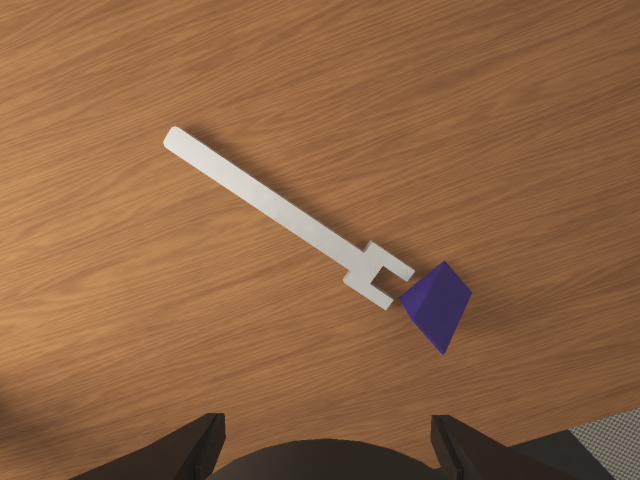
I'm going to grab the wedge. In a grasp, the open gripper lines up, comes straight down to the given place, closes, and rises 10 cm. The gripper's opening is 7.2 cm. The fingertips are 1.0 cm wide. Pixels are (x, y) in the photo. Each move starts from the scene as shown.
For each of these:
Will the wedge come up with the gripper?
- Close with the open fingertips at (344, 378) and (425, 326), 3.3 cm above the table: No
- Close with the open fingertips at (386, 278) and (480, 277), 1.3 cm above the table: No
